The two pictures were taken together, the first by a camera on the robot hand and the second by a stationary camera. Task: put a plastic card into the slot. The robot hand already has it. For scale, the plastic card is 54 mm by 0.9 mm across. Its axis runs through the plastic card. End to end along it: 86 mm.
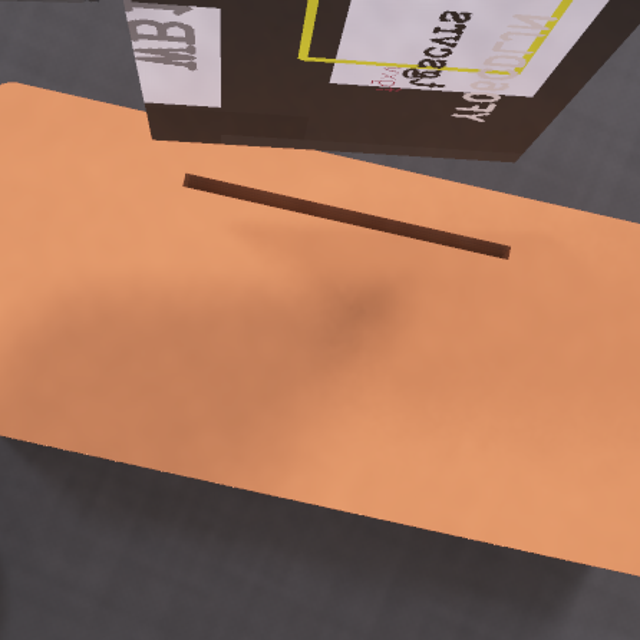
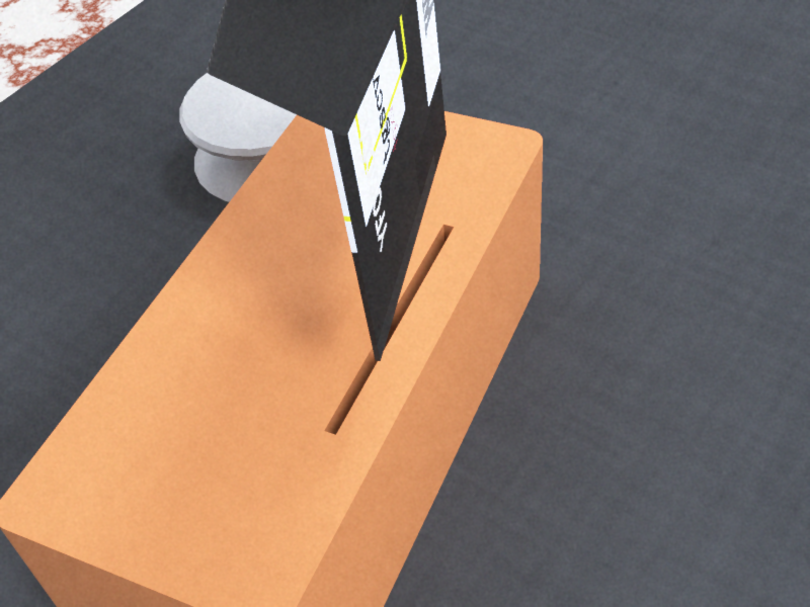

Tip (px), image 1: [336, 148]
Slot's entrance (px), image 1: [347, 216]
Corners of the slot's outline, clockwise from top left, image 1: [185, 173], [510, 246], [508, 259], [182, 186]
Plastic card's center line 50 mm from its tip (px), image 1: [385, 1]
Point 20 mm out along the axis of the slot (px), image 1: [354, 181]
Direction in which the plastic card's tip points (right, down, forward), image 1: [-0.10, 0.07, 0.99]
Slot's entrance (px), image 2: [394, 321]
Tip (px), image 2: [413, 239]
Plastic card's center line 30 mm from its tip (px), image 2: [395, 112]
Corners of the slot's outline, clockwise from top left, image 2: [443, 224], [453, 227], [336, 434], [324, 430]
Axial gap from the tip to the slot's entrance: 20.3 mm
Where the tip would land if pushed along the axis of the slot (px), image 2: [421, 313]
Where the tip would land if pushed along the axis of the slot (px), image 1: [331, 187]
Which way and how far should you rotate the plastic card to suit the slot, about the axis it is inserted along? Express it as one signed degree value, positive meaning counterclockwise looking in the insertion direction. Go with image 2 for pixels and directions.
-11°
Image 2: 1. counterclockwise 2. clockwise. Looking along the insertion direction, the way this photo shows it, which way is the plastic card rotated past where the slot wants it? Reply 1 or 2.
1
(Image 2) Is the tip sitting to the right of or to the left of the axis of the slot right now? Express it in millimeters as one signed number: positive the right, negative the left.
5.4
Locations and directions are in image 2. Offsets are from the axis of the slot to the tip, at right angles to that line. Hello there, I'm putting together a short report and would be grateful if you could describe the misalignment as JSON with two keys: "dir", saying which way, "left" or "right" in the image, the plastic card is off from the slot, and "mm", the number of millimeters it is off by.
{"dir": "right", "mm": 5.4}
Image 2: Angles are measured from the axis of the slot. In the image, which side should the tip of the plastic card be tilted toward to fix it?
Left
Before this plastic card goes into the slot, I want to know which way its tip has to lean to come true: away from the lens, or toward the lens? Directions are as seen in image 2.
Toward the lens
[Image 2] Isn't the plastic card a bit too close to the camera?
No
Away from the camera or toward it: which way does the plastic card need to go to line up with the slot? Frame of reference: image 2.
toward
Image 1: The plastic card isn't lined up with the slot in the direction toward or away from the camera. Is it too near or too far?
Too far
